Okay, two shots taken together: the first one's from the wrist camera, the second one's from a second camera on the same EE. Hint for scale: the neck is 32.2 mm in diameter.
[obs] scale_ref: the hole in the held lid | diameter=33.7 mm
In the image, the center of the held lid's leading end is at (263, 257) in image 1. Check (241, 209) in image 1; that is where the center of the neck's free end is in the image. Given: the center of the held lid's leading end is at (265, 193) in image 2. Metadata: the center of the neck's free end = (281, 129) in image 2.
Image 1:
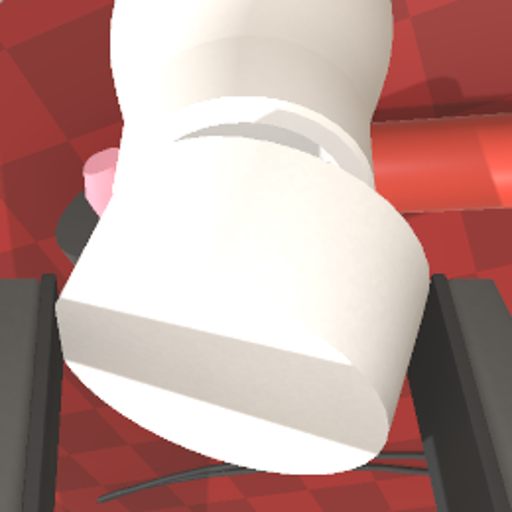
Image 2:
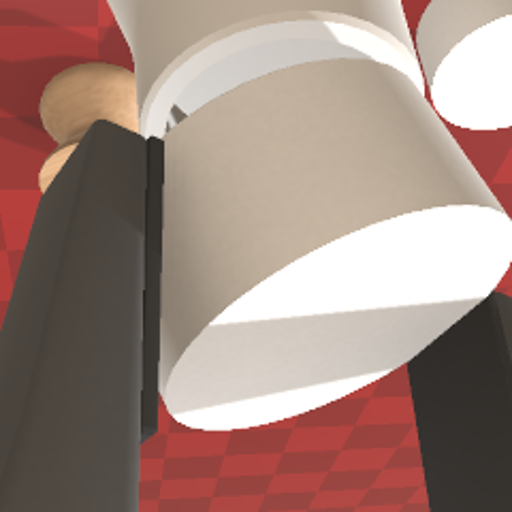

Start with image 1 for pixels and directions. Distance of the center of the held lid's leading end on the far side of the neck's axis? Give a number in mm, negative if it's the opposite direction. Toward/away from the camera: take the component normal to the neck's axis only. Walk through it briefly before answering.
Image 1: leading end at (263, 257), neck at (241, 209)
Image 2: leading end at (265, 193), neck at (281, 129)
Let g be the gap along the axis, d the offset away from image 1's camera, and s the offset to the right in image 1
s ≈ 2.8 mm
In image 1 it looks 5.4 mm out along the axis: 0.69 g + 0.72 d - 0.01 s = 5.4
In image 2 it looks 6.2 mm out along the axis: 0.75 g - 0.52 d - 0.41 s = 6.2
Solving: g = 9.0 mm, d = -1.1 mm
Answer: -1.1
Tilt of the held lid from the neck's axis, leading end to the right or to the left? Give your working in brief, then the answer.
Leading end at (263, 257)
10 mm back along its center line: (235, 326)
If it were straight, that would be at (262, 325)
The difference has a component of 26.4 px to the left
At about 9.15 px/mm, that's 26.4 / 9.15 = 2.9 mm
Its tail end leans asin(2.9 / 10) = 17° that way, so its leading end points to the right
Answer: Right
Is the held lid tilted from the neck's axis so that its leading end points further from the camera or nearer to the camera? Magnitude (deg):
6° nearer
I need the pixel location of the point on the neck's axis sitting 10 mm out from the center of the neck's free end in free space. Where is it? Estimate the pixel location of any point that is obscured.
(238, 269)
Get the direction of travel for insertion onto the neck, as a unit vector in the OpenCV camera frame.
[0.10, -0.82, 0.57]
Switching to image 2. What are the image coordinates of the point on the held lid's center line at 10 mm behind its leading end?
(305, 266)
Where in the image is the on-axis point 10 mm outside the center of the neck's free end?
(294, 199)
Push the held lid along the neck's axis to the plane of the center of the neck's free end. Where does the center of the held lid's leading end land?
(255, 130)
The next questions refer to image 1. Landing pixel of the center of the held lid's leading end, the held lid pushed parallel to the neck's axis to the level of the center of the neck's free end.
(264, 203)
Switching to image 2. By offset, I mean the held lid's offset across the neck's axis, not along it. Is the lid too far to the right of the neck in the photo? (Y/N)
N
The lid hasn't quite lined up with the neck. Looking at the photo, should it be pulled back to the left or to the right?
It should be pulled back to the right.
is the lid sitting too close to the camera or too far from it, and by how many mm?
too close to the camera, 0.8 mm
